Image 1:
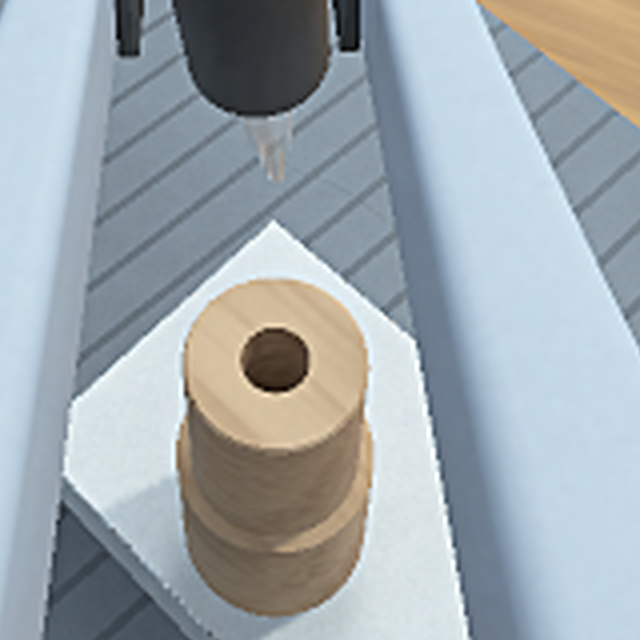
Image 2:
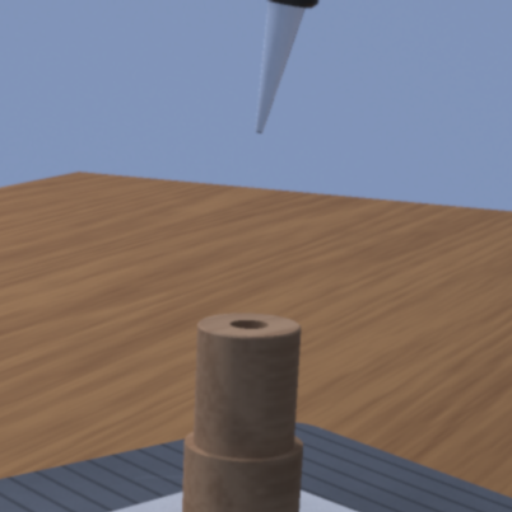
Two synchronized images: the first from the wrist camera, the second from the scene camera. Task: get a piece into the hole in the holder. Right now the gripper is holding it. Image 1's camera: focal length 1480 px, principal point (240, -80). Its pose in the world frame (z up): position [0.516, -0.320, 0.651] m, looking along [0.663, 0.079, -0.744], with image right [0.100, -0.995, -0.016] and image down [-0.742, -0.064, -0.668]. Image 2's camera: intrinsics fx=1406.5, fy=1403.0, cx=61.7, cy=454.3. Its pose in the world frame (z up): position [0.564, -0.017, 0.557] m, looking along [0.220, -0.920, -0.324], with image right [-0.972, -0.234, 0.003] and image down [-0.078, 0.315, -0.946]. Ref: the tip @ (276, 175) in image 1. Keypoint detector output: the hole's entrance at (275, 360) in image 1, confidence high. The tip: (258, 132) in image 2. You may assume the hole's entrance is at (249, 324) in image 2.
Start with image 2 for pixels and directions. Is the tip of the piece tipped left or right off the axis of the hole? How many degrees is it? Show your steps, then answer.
Tip at (258, 132)
20 mm back along its center line: (280, 33)
If it were straight, that would be at (263, 31)
The difference has a component of 17.2 px right
At about 5.02 px/mm, that's 17.2 / 5.02 = 3.4 mm
Its rear end leans asin(3.4 / 20) = 10° that way, so its tip points left
Answer: Left, 10°

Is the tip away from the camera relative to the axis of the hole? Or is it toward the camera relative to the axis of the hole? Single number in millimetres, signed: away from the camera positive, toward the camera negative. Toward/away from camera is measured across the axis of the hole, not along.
0.0

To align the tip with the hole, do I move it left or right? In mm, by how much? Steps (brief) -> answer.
Tip at (258, 132), hole at (249, 324)
Gap along the axis ≈ 40.7 mm
Pushed straight in, it lands at (249, 324)
Its miss has a component of 0.4 px right
Scale that way ≈ 4.68 px/mm
Offset = 0.4 / 4.68 = 0.1 mm
Answer: Left, 0.1 mm
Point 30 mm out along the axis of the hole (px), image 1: (276, 230)
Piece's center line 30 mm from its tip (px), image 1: (256, 33)
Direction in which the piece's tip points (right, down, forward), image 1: [0.08, 0.53, 0.85]
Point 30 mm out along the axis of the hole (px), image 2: (255, 184)
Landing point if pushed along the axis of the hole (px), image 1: (275, 360)

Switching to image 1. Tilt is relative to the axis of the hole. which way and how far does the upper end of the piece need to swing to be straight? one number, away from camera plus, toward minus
+10°

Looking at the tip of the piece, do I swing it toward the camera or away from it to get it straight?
Toward
